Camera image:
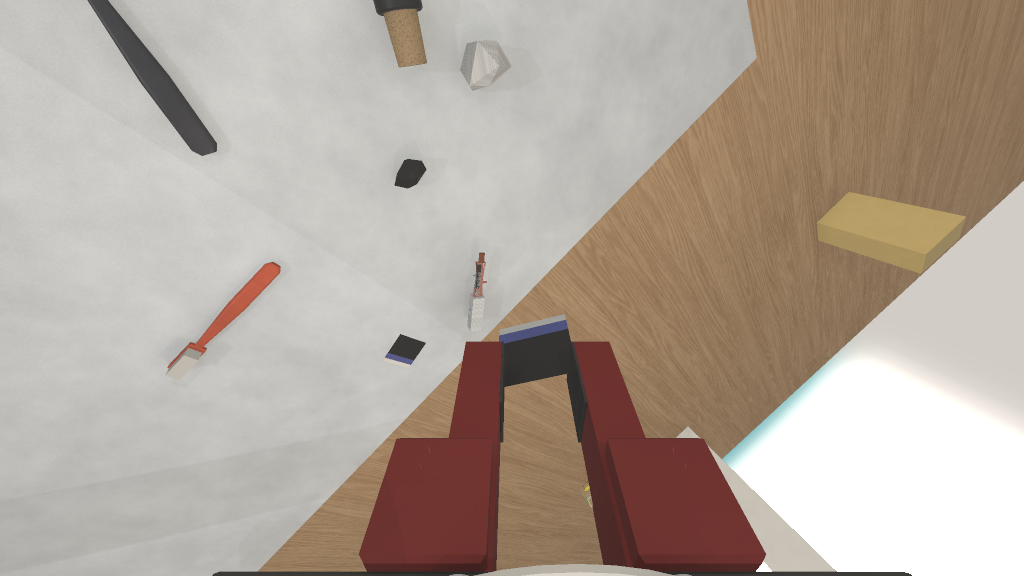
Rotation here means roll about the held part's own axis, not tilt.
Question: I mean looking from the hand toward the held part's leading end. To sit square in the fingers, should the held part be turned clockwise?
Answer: yes

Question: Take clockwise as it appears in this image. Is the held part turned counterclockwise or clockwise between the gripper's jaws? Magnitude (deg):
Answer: 17° counterclockwise

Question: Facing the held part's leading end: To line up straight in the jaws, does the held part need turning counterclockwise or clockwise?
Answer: counterclockwise
